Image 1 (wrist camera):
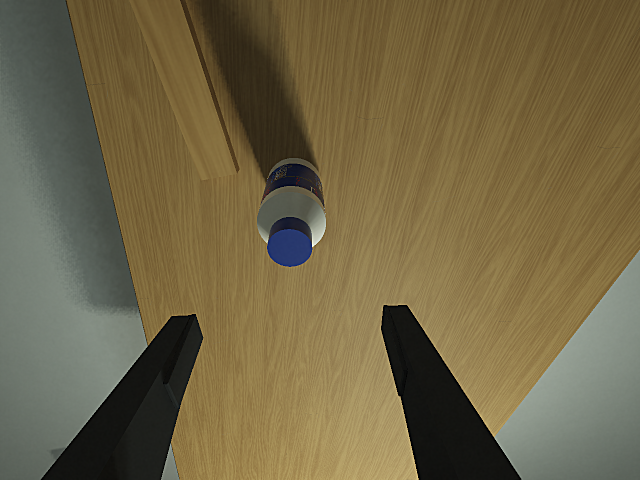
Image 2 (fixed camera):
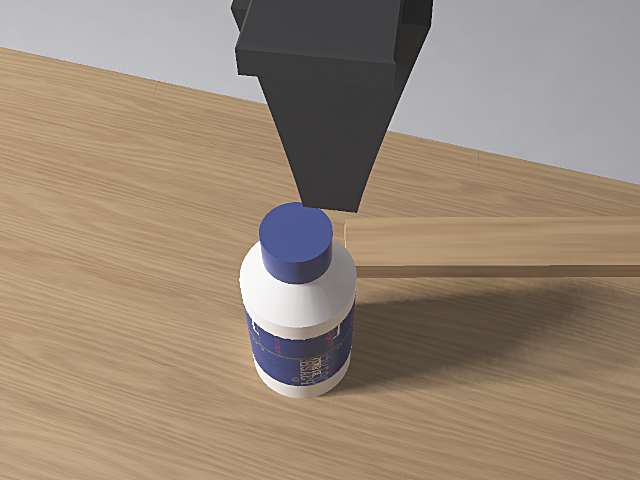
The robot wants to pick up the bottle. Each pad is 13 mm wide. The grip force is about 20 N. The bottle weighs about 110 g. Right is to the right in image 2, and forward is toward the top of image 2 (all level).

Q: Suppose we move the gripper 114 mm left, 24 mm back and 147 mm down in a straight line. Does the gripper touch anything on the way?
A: No.
